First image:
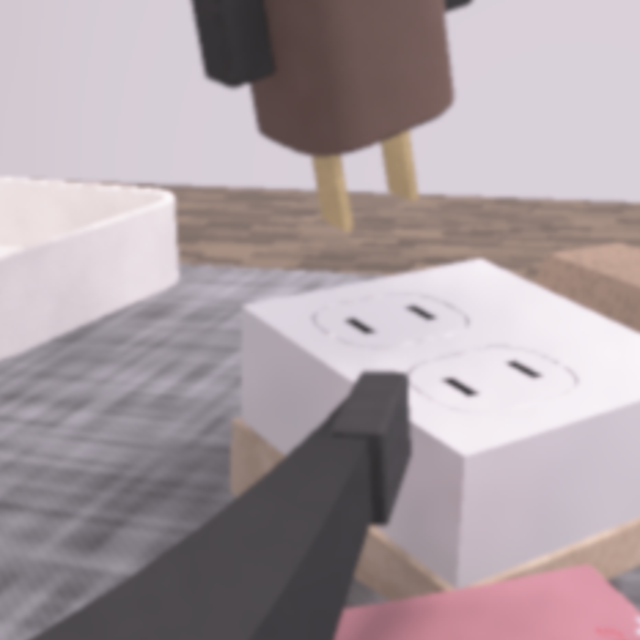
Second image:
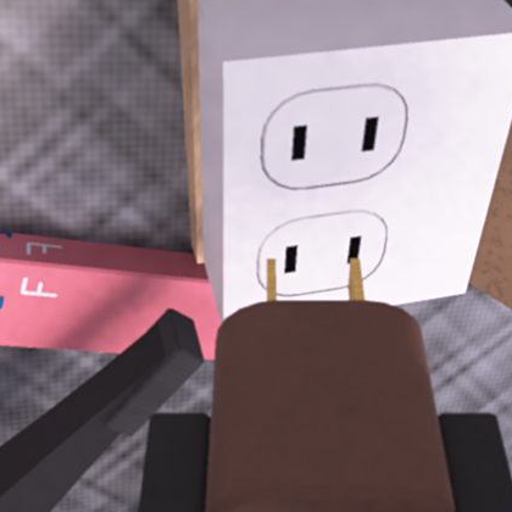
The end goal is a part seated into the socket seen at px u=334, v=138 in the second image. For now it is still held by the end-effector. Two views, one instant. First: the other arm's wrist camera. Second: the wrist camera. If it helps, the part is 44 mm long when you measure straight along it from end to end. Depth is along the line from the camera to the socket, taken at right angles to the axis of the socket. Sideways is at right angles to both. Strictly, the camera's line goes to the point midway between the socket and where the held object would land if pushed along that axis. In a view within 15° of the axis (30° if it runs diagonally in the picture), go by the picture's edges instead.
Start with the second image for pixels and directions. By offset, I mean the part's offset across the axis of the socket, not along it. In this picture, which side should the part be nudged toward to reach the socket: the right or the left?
It should be nudged toward the right.

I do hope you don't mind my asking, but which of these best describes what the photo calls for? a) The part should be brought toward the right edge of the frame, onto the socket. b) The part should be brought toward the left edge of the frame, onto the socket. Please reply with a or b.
a

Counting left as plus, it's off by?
12 mm

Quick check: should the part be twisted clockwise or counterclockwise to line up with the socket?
clockwise

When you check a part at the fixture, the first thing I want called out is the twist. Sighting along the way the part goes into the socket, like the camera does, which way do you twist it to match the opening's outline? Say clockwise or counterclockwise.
clockwise

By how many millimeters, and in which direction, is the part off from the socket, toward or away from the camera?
3 mm away from the camera

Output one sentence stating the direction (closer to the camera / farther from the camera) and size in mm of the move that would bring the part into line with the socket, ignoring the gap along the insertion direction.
Move it 3 mm closer to the camera.

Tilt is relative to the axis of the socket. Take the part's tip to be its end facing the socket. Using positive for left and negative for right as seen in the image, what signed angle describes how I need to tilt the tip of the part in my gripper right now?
13°
